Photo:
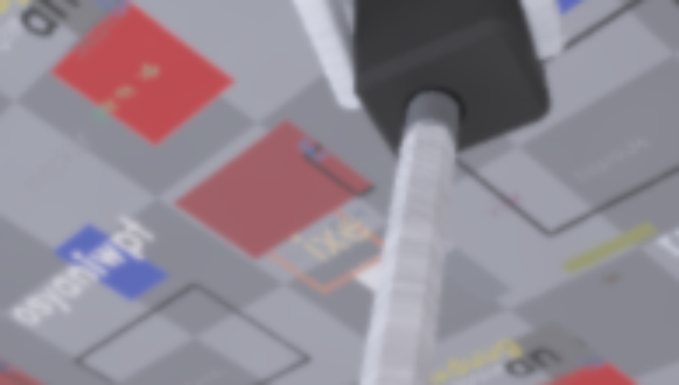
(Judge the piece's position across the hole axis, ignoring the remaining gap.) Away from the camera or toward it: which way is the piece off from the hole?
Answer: toward

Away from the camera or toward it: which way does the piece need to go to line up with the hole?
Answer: away

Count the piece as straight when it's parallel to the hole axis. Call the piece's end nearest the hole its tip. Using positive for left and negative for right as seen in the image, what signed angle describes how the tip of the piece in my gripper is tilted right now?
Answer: -6°

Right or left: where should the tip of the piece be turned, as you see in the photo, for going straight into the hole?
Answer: left

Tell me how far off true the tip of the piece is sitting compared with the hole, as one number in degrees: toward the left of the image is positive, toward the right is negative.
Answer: -6°

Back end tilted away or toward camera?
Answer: toward
